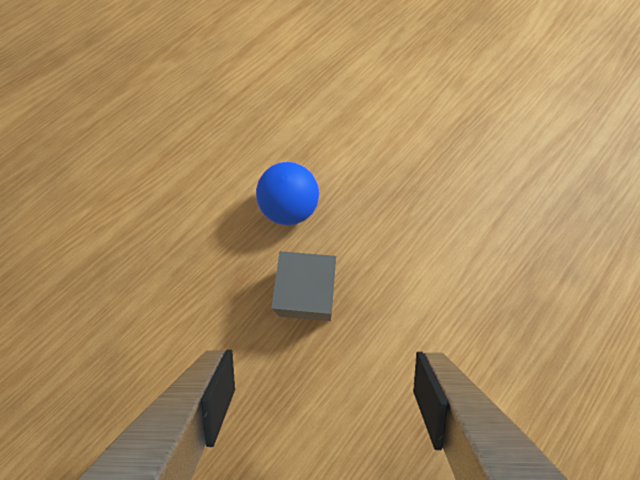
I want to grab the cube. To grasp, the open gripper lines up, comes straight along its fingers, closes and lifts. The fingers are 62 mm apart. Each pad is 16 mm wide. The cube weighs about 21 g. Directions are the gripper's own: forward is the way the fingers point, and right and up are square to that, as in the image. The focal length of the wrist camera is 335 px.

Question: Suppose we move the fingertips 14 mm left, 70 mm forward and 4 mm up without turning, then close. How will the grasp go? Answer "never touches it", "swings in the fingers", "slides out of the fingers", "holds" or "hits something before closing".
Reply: holds

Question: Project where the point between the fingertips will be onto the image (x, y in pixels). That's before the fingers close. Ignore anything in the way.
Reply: (298, 282)
